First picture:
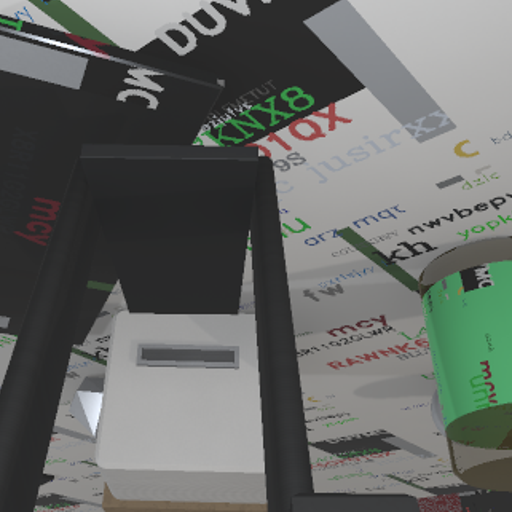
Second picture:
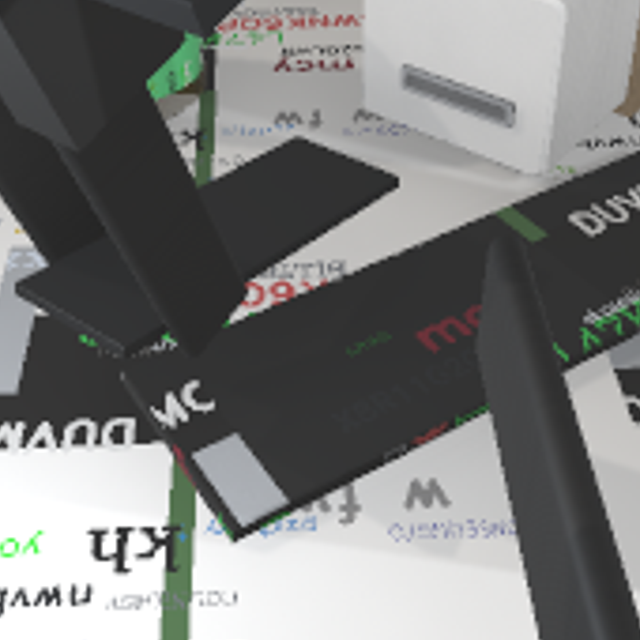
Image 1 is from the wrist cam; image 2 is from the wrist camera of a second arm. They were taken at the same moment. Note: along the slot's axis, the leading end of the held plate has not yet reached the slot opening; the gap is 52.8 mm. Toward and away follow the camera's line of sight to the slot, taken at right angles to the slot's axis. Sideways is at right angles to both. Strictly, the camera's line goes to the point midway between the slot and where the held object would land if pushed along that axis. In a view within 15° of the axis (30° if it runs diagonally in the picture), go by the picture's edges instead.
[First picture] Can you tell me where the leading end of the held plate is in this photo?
(184, 309)

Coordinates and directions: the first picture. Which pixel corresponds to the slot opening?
(188, 355)

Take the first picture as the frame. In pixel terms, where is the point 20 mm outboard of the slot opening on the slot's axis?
(187, 334)

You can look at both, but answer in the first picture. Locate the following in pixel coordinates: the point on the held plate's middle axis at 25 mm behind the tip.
(181, 281)

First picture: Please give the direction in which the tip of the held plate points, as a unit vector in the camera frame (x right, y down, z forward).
[-0.02, 0.54, 0.84]

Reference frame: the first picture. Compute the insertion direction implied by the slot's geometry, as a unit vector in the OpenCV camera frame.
[-0.02, 0.64, 0.77]

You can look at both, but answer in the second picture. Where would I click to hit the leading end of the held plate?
(347, 160)

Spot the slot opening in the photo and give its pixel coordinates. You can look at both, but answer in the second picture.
(454, 96)

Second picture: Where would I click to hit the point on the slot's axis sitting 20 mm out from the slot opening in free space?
(416, 125)

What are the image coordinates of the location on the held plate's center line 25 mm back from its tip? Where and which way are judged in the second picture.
(287, 194)

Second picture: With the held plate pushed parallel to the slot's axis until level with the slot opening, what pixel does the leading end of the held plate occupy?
(455, 80)

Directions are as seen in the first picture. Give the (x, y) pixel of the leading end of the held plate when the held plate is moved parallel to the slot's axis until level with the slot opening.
(187, 370)

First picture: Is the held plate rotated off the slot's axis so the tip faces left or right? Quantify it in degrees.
Right, 1 degree

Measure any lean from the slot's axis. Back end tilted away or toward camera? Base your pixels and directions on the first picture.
toward

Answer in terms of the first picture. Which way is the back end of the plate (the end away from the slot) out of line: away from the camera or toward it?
Toward it

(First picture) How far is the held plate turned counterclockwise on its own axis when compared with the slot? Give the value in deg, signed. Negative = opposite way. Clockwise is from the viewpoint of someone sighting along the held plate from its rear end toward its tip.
1

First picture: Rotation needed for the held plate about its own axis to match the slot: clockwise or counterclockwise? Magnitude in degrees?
Clockwise, 1 degree

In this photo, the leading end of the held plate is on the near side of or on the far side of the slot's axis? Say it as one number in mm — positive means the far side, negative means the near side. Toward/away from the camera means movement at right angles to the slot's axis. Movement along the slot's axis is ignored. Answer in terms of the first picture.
-5.6

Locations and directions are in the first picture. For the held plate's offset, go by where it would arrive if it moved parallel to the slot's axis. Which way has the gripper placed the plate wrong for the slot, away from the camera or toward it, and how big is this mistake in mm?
Toward the camera, 5.6 mm.

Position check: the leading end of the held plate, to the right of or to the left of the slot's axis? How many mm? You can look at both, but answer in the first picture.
Left, 0.6 mm

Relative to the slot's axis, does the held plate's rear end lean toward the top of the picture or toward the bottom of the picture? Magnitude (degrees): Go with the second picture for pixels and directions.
Up, 5 degrees

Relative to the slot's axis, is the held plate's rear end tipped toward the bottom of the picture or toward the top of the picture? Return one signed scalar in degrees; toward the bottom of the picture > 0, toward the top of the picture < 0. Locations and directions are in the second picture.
-5
